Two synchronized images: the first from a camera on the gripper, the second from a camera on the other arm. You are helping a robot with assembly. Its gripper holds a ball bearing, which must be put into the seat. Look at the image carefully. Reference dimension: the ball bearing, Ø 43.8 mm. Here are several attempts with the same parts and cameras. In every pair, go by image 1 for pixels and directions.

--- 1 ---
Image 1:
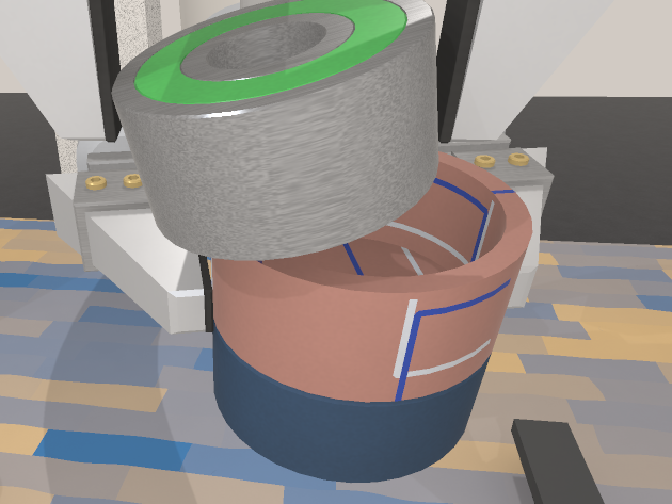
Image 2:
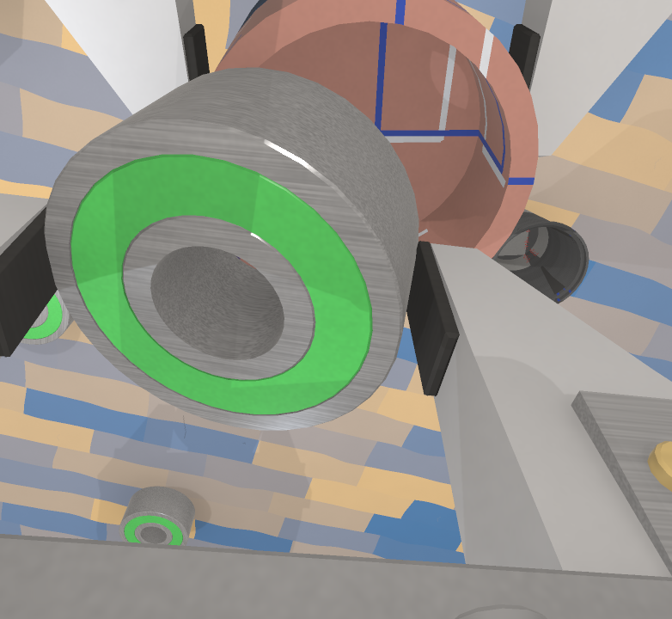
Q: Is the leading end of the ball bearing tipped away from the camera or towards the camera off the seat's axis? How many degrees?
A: 3° away
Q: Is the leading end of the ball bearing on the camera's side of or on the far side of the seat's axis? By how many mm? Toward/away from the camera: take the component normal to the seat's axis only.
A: 7.2 mm to the camera's side
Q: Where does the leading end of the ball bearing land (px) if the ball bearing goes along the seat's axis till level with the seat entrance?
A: (287, 216)
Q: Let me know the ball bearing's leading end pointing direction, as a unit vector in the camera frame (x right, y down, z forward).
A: [0.23, 0.74, 0.63]
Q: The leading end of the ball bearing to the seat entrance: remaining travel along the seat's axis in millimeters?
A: 6.8 mm

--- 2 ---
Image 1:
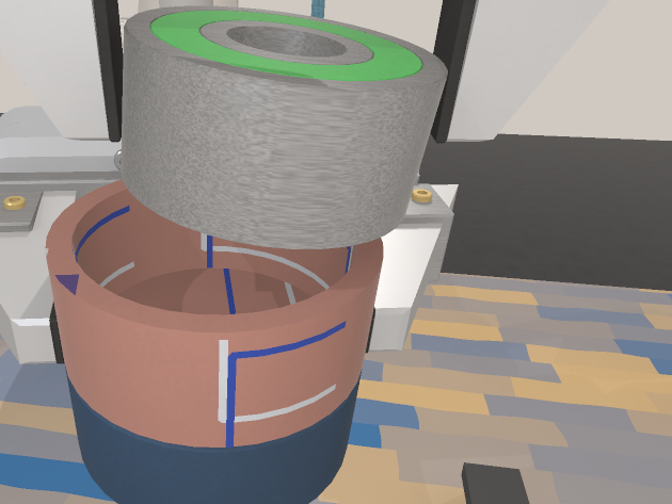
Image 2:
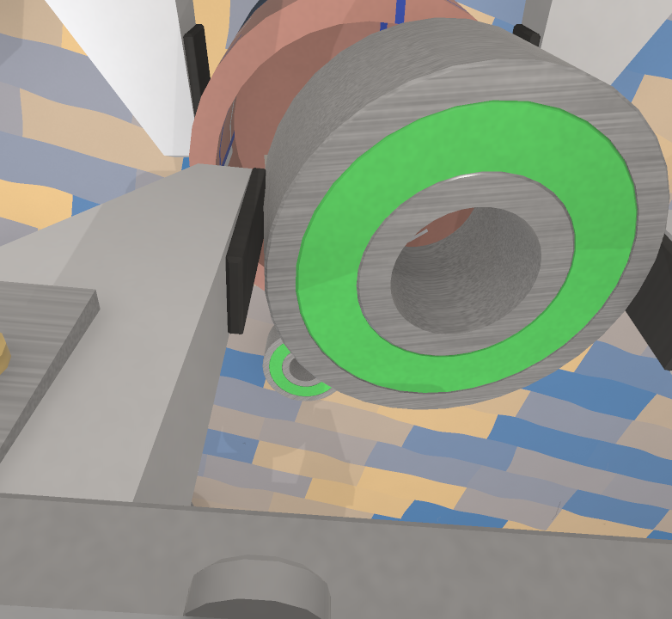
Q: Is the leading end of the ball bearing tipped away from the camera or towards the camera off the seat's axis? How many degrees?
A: 2° towards
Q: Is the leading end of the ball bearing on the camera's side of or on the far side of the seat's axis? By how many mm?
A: 3.0 mm to the far side
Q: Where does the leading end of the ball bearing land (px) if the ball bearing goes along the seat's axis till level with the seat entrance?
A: (262, 225)
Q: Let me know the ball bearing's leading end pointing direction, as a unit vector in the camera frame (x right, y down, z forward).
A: [-0.11, 0.80, 0.59]
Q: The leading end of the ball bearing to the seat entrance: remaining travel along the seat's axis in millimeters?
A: 7.8 mm

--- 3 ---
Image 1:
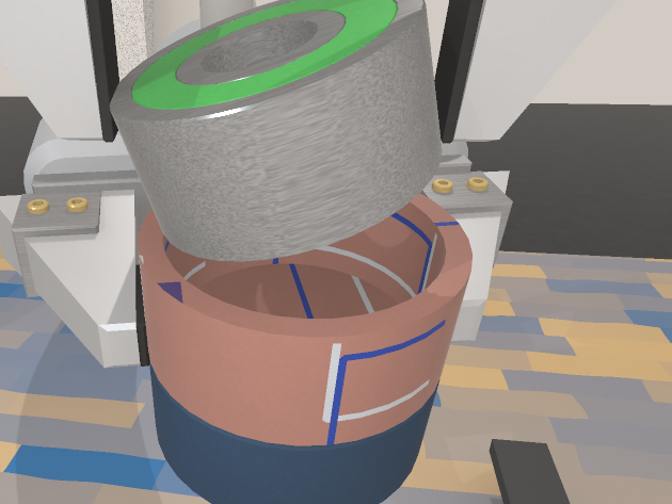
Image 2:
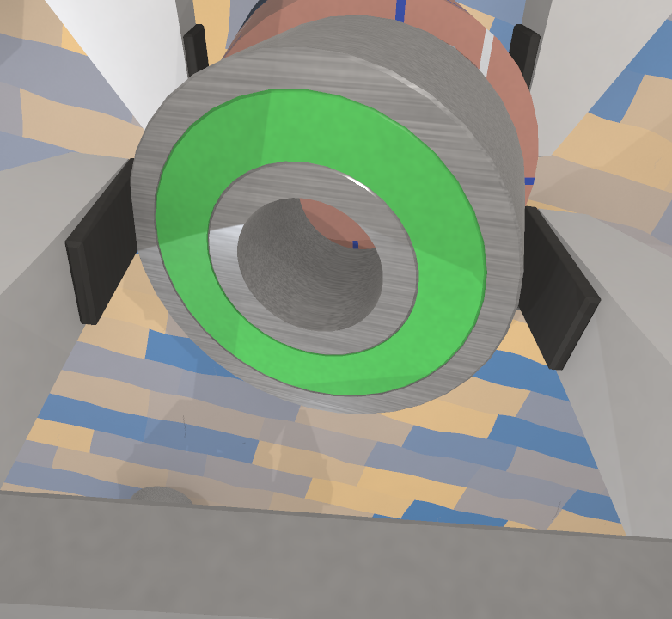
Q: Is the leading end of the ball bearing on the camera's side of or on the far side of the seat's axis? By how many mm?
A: 2.0 mm to the far side
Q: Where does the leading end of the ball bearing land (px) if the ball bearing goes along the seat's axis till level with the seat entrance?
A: (289, 226)
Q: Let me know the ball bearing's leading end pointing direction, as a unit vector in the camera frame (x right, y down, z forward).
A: [0.30, 0.74, 0.60]
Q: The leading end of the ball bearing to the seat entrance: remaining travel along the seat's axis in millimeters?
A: 8.6 mm

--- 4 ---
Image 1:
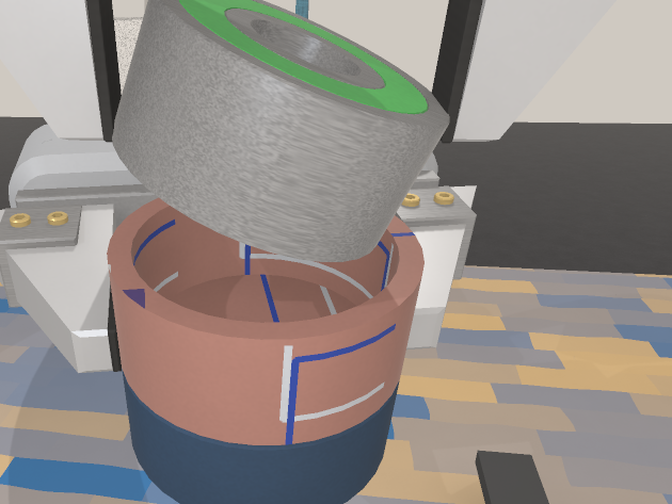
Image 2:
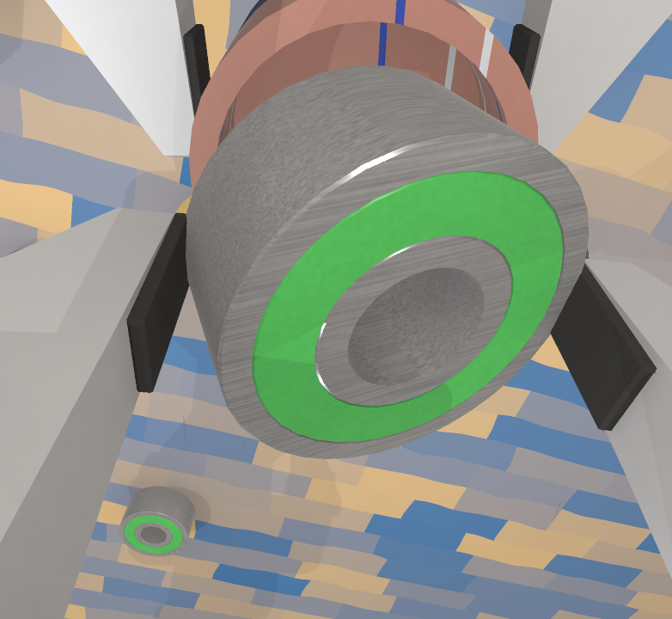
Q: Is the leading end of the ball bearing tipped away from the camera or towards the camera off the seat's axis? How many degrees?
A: 1° towards
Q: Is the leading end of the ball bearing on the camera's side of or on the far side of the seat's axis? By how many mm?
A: 1.9 mm to the camera's side
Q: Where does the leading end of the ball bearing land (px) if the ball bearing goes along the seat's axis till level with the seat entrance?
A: (249, 249)
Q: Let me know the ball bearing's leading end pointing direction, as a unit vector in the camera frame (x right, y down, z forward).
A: [-0.36, 0.74, 0.58]
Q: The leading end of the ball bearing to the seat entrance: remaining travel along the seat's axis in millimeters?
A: 12.8 mm

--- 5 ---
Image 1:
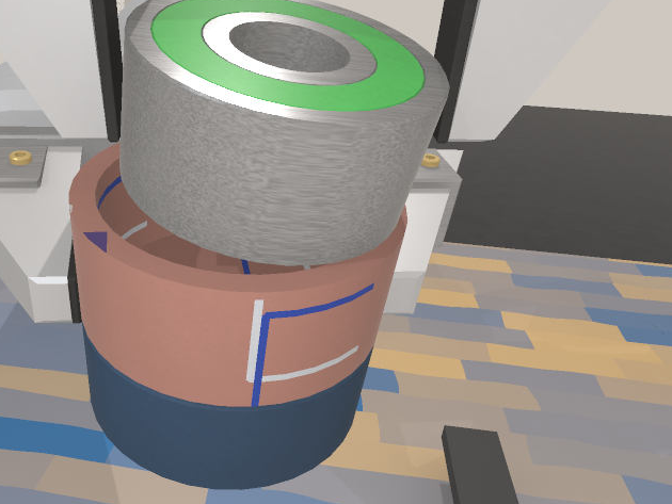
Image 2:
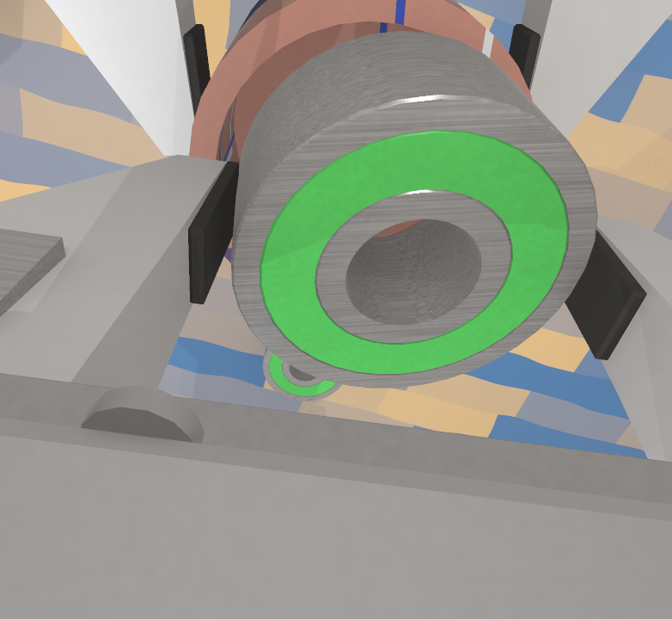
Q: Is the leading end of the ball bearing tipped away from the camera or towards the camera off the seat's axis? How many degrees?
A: 4° away
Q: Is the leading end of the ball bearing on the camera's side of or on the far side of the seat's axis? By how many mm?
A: 0.9 mm to the far side
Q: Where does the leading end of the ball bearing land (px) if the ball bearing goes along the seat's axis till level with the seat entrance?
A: (260, 192)
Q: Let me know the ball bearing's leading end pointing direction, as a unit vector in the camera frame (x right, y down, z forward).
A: [-0.15, 0.70, 0.70]
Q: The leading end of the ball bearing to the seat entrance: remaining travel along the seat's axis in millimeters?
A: 2.6 mm
